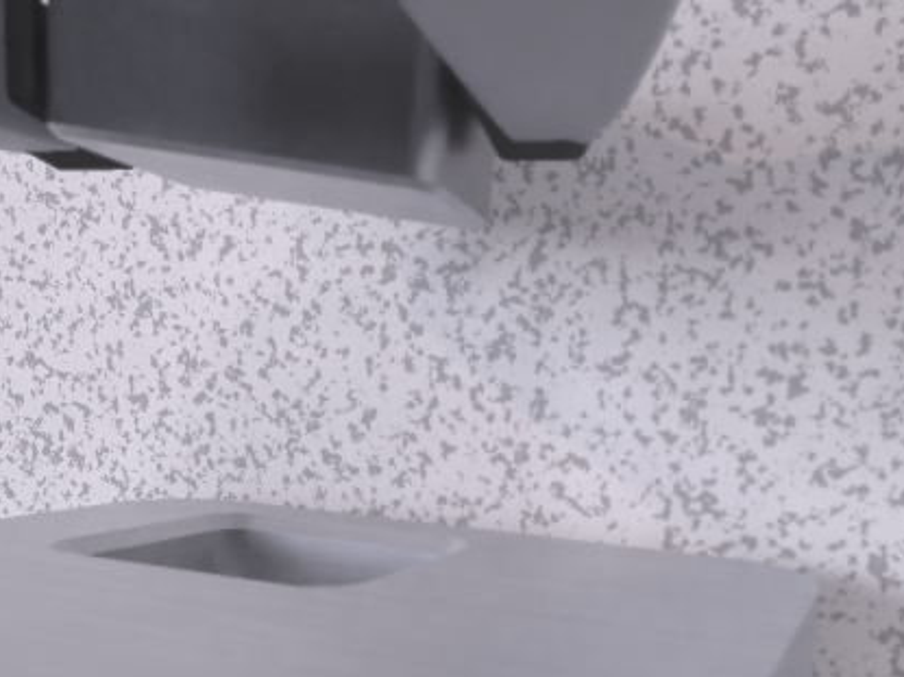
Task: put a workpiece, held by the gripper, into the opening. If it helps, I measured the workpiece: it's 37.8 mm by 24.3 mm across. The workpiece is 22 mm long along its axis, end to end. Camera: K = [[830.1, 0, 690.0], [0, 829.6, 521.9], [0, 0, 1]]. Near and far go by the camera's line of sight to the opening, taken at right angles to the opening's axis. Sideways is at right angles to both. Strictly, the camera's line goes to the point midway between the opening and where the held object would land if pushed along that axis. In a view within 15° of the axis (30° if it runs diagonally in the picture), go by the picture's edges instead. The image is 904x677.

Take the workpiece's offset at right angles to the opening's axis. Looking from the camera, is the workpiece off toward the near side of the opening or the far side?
Near side
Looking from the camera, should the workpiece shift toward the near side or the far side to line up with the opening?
Far side
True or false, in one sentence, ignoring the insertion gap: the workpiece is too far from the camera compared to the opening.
False, it is not too far from the camera.
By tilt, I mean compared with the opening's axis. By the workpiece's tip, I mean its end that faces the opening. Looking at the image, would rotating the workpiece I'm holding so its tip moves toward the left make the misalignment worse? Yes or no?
Yes
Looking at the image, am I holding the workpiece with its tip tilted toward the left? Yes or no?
Yes
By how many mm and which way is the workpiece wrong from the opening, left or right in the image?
3.3 mm right
